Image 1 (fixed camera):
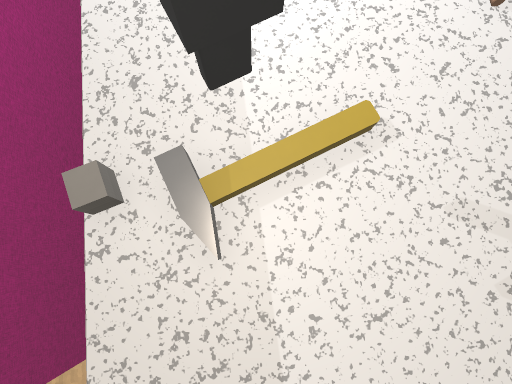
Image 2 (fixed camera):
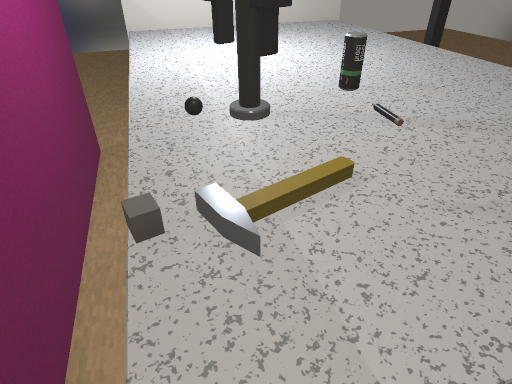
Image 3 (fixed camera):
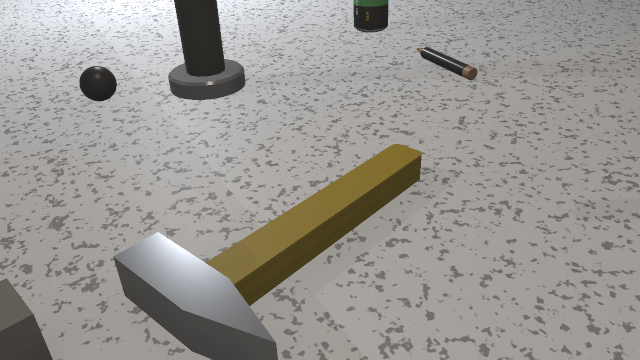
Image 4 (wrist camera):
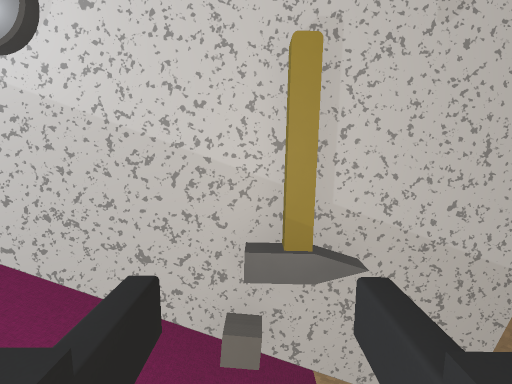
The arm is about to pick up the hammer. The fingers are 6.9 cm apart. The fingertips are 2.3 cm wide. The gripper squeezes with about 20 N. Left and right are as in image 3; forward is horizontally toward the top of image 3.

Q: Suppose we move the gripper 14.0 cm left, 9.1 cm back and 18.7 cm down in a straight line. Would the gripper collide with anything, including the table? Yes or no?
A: Yes
